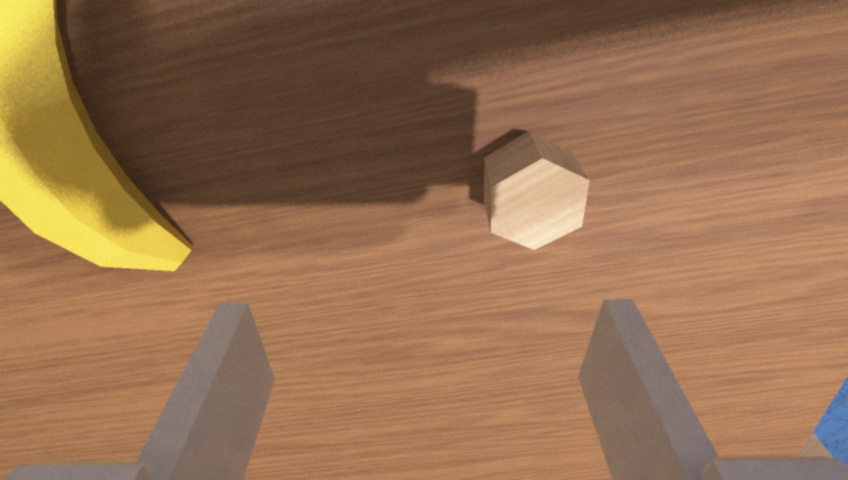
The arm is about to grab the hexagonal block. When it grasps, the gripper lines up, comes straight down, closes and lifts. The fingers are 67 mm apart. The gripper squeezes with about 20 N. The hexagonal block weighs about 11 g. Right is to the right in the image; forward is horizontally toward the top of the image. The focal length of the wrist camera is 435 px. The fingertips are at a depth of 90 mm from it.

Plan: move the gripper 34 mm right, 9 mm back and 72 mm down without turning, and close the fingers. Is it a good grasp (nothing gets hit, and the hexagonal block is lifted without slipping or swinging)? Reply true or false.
true
